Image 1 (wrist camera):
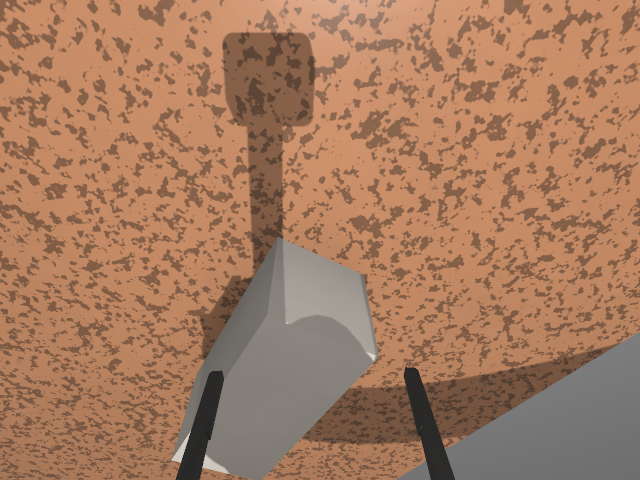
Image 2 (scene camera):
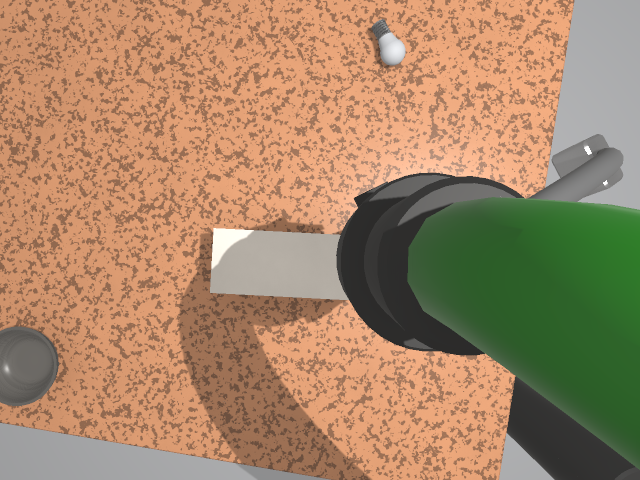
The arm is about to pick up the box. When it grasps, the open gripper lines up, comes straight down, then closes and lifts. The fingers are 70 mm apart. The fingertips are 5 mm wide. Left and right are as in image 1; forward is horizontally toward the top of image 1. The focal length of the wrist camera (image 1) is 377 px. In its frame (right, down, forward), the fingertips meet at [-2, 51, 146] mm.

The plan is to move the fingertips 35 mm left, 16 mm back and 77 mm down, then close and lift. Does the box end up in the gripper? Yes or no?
No
